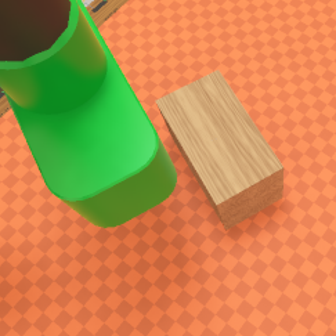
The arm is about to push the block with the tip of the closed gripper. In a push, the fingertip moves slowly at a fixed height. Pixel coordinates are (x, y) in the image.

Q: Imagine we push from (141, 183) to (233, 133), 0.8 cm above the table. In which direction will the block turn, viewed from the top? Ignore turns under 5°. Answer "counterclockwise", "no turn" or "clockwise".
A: clockwise
